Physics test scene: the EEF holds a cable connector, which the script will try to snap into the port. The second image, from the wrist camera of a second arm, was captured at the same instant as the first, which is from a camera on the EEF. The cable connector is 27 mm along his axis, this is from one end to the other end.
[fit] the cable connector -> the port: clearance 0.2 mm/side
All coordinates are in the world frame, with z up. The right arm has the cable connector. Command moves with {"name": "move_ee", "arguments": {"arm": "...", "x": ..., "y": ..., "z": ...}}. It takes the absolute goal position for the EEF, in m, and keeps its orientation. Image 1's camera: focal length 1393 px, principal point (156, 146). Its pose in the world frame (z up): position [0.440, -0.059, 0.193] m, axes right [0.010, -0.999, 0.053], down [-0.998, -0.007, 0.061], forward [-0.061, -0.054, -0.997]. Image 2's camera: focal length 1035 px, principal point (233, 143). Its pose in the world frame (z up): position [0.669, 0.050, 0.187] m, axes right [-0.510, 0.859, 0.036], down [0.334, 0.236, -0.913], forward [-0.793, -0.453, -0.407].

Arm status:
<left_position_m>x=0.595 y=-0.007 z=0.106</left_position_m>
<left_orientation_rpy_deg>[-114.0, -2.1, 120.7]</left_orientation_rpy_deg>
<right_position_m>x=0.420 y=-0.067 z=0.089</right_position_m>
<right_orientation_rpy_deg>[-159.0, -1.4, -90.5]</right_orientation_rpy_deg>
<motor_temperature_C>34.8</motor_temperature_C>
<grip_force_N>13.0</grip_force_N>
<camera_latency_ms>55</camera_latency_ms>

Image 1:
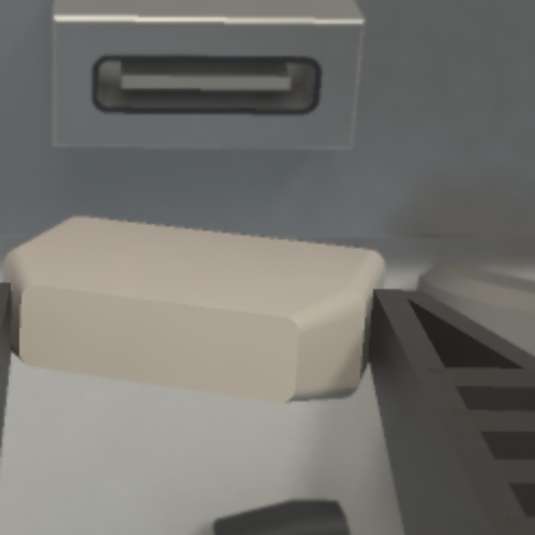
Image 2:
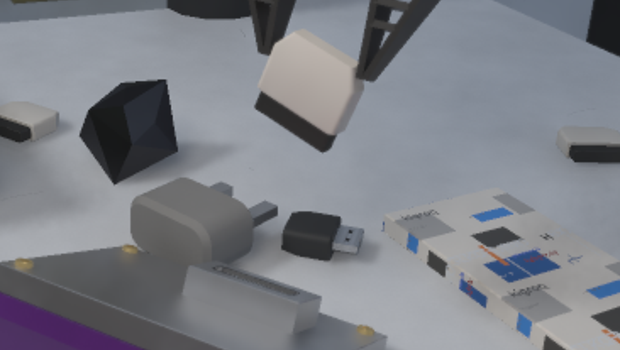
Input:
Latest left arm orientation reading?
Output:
[-114.0, -2.1, 120.7]
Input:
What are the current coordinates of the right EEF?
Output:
x=0.420 y=-0.067 z=0.089
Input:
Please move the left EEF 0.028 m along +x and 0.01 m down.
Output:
{"name": "move_ee", "arguments": {"arm": "left", "x": 0.623, "y": -0.007, "z": 0.096}}
